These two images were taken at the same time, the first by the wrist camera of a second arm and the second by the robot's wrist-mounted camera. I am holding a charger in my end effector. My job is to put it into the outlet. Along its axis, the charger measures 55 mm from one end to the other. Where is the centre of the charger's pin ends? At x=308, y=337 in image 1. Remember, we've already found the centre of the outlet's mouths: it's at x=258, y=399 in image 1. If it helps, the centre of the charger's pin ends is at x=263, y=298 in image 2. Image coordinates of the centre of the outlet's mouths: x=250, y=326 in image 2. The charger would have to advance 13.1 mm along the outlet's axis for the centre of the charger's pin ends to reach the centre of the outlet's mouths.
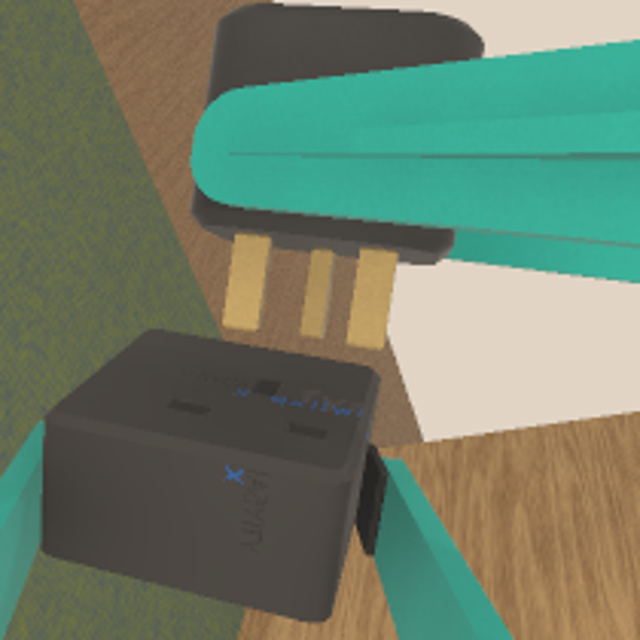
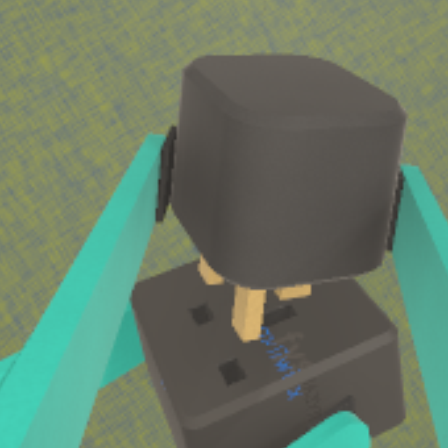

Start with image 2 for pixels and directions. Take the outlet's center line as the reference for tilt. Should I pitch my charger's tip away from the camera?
Yes.
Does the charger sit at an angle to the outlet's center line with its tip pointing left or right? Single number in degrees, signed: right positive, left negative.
-15
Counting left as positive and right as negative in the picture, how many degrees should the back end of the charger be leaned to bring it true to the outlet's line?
15°
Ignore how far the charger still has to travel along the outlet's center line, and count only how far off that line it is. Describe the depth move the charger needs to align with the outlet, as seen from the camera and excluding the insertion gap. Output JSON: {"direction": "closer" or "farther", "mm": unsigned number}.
{"direction": "farther", "mm": 6.5}
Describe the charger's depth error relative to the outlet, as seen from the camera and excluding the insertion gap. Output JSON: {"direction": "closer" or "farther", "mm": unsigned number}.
{"direction": "closer", "mm": 6.5}
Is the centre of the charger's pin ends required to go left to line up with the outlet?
Yes
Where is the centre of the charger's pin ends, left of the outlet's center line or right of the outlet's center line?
Right
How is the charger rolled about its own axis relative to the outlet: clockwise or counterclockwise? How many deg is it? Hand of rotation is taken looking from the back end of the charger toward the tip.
1 degree counterclockwise
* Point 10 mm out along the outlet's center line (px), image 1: x=264, y=350
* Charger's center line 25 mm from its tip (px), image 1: x=327, y=204
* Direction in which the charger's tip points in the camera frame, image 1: [-0.14, 0.99, 0.05]
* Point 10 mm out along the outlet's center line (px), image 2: x=244, y=294
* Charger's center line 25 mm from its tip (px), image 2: x=275, y=202
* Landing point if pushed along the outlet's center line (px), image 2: x=271, y=341
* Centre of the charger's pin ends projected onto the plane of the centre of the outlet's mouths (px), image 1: x=299, y=402
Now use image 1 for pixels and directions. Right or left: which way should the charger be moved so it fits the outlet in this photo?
left
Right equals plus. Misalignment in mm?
7.8 mm
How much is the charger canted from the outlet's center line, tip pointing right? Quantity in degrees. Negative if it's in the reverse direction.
-1
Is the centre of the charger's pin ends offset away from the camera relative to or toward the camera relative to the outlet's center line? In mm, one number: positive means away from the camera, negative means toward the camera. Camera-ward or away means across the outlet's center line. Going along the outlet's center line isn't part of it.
+1.3
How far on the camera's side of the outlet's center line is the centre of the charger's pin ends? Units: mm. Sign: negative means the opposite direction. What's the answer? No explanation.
-1.3
